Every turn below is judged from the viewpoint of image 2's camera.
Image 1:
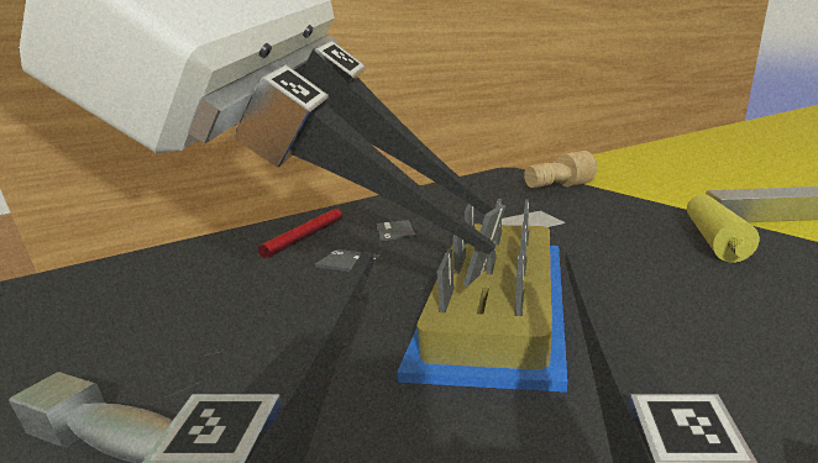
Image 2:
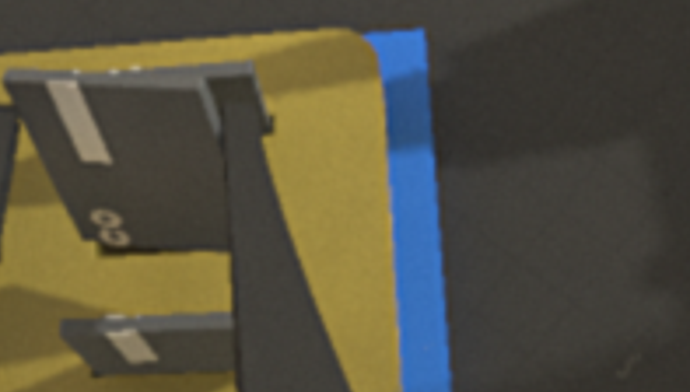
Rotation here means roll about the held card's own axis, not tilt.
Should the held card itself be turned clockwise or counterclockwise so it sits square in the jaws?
counterclockwise

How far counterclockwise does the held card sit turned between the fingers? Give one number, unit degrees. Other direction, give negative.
-16
